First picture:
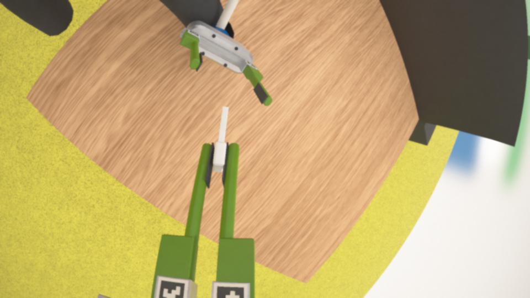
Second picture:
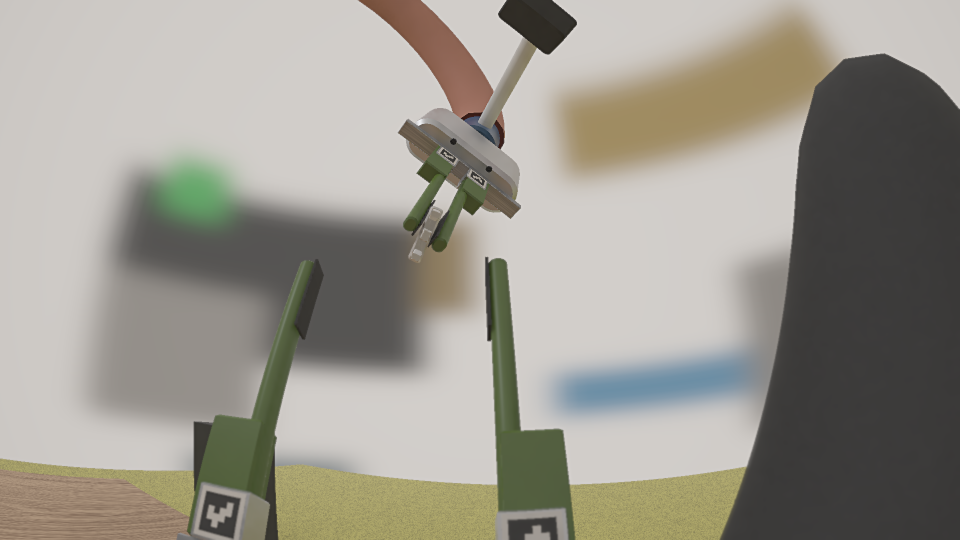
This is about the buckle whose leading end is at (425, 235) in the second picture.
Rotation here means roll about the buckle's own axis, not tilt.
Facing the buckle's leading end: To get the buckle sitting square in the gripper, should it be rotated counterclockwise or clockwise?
Clockwise
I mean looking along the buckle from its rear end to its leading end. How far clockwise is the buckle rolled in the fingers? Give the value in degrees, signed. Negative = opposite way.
12
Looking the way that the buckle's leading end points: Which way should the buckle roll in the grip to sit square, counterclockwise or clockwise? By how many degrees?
Counterclockwise, 12°
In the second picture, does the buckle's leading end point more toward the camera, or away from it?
Toward
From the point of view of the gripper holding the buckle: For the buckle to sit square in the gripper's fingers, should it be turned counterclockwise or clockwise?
Counterclockwise
